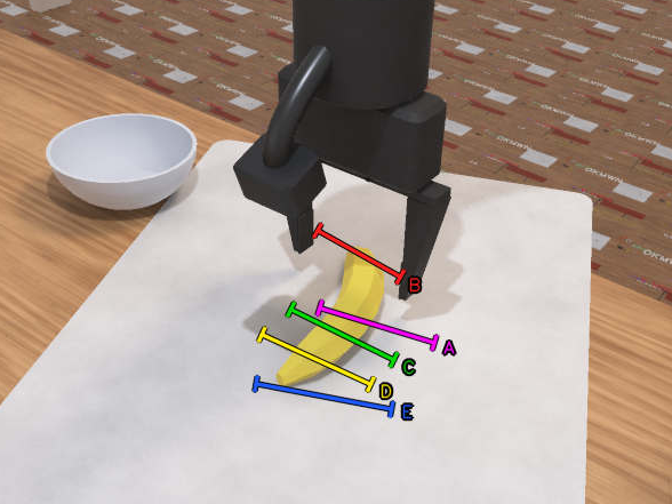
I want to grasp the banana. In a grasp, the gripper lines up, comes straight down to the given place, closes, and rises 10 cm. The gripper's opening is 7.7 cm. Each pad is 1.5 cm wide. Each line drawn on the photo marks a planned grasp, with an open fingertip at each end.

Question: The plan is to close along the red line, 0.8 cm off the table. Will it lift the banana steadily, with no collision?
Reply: No.
